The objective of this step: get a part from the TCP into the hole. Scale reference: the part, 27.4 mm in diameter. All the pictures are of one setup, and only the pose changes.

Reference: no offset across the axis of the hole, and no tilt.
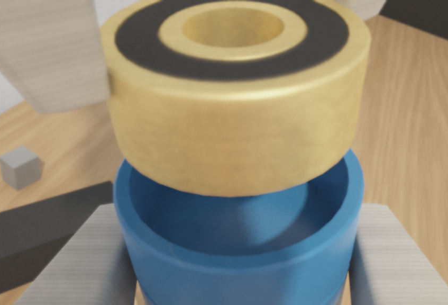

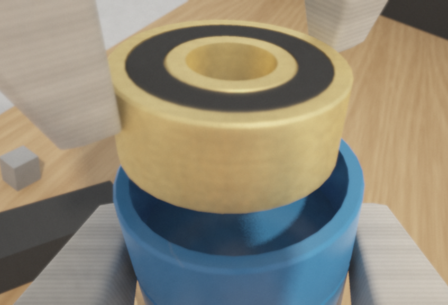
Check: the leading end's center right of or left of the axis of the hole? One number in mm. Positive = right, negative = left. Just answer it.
-1.0
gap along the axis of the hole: 3.5 mm

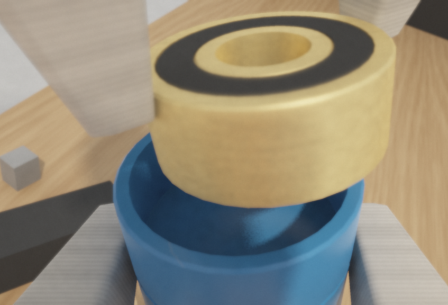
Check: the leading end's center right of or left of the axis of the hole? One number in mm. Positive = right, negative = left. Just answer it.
+4.0
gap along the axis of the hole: 5.6 mm

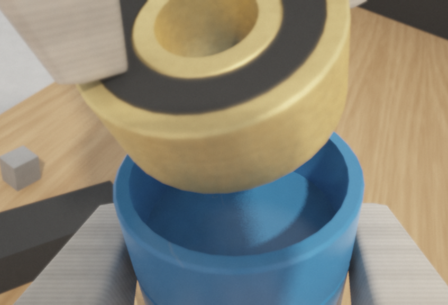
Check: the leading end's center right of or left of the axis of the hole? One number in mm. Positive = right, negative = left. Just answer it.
-0.8
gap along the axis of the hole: 10.4 mm

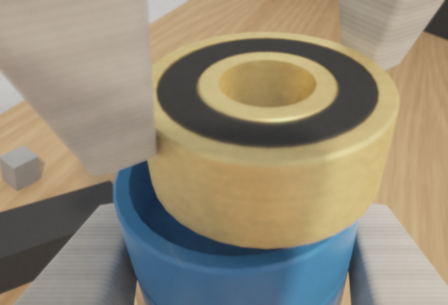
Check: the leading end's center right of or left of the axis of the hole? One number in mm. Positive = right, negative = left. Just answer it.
+3.3
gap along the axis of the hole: 2.9 mm

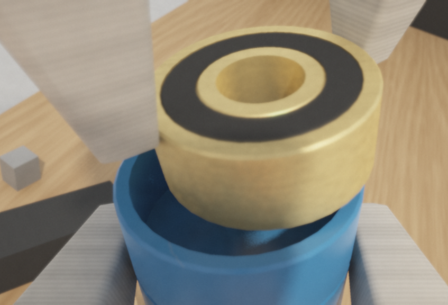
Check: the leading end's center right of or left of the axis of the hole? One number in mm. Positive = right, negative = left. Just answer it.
+3.7
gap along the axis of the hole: 1.5 mm

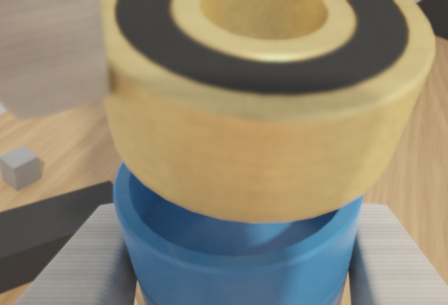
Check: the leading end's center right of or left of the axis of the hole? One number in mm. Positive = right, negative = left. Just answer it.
+2.0
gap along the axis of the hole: 13.1 mm

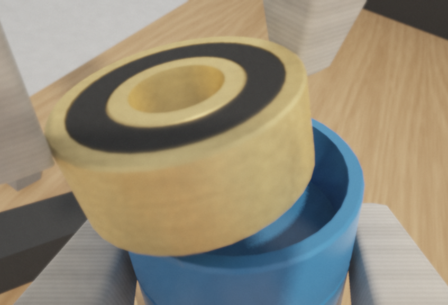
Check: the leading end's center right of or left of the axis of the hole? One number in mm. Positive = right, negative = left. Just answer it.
-4.8
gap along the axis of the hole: 2.8 mm
